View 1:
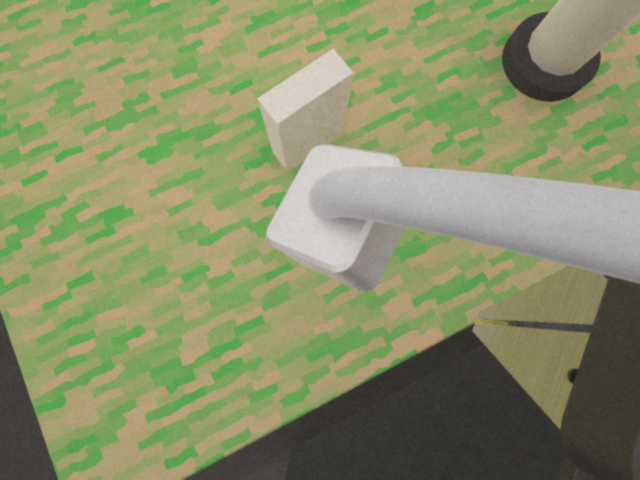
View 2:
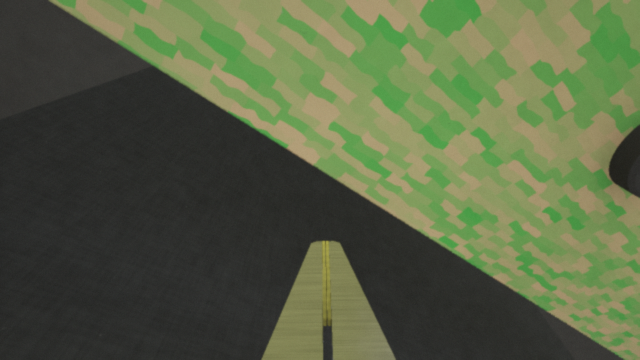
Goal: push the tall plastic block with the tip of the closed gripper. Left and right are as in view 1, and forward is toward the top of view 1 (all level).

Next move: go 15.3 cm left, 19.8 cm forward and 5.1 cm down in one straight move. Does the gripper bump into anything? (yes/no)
yes
